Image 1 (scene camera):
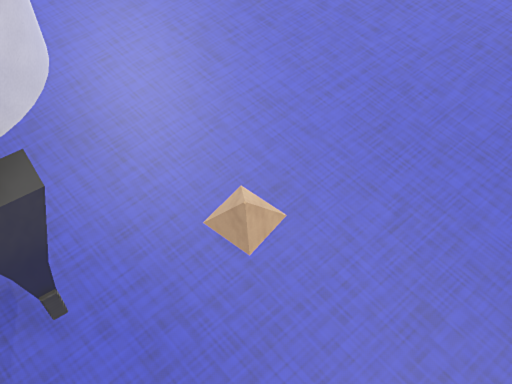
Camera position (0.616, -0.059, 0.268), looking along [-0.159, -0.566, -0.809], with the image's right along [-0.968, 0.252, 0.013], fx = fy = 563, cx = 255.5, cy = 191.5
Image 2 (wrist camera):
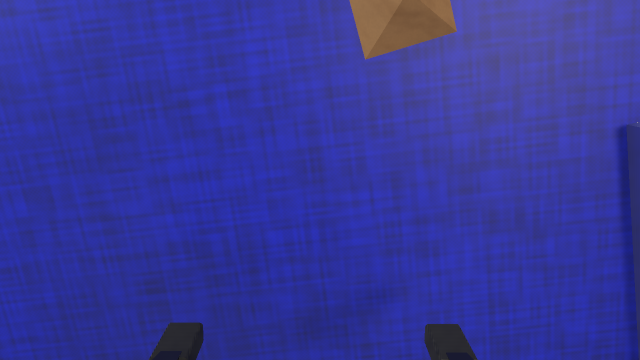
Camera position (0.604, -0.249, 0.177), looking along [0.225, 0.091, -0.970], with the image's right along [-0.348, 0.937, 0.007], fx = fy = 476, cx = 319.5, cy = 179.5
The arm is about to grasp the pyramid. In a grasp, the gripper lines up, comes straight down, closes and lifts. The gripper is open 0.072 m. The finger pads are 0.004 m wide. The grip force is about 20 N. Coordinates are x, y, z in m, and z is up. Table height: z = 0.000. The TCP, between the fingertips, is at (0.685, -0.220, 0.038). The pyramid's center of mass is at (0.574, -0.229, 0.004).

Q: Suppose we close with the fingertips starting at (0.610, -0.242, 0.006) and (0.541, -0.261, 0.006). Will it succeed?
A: No

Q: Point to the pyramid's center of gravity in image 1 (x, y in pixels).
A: (245, 214)
